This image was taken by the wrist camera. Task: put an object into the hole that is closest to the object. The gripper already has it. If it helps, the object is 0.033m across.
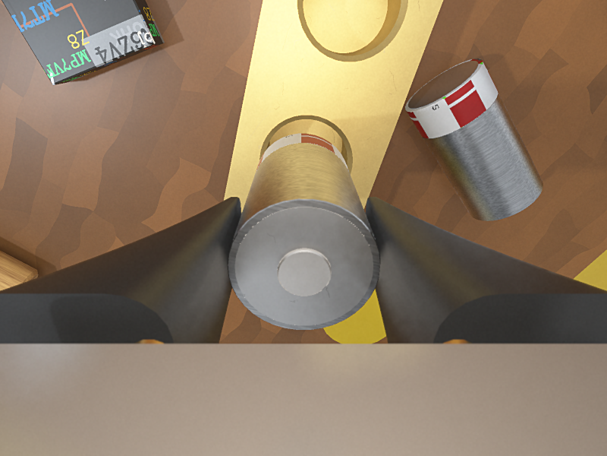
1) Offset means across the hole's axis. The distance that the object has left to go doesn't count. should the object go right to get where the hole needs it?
yes
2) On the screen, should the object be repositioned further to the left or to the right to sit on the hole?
It should be repositioned further to the right.
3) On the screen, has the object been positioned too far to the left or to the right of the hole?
It has been positioned too far to the left.
